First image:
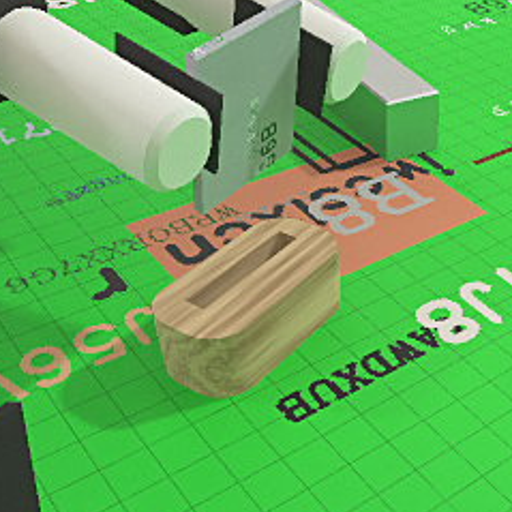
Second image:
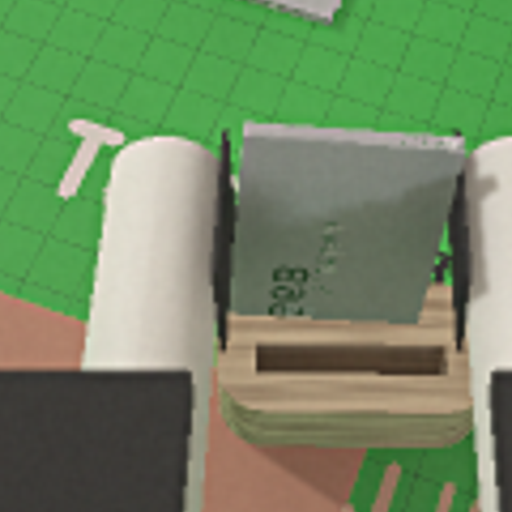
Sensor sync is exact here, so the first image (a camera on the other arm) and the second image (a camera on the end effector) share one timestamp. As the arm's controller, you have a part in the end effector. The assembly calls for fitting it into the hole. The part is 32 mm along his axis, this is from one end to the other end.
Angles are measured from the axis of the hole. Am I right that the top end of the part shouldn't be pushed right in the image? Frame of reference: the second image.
Yes

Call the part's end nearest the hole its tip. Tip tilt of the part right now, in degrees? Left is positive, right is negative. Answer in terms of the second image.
+3°

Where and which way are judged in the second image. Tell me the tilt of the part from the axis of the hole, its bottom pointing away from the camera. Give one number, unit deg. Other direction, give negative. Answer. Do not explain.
-13

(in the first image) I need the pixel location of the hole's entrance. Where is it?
(243, 267)

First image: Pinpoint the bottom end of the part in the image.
(245, 178)

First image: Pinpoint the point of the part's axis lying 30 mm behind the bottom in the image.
(246, 36)

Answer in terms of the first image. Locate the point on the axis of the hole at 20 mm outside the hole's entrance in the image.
(230, 177)

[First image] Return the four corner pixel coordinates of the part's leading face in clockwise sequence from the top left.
(193, 209), (283, 144), (292, 149), (203, 215)

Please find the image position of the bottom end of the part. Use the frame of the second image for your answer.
(322, 313)

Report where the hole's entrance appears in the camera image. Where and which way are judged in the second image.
(351, 358)

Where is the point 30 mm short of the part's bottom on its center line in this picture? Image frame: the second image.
(353, 148)

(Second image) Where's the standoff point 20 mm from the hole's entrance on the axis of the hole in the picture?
(359, 297)

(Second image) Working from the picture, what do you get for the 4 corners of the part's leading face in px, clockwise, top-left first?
(227, 301), (416, 312), (417, 325), (226, 315)

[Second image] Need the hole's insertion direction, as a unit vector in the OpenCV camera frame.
[-0.05, 0.48, 0.88]

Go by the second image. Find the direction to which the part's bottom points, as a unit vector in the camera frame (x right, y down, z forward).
[-0.12, 0.65, 0.75]

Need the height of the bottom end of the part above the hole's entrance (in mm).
17.2 mm

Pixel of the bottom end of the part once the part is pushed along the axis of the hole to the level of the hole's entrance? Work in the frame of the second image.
(318, 365)

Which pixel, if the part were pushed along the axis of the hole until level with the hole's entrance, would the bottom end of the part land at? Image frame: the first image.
(255, 254)

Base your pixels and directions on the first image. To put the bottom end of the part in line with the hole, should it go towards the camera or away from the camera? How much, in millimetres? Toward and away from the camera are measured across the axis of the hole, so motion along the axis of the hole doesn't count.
towards, 3.9 mm
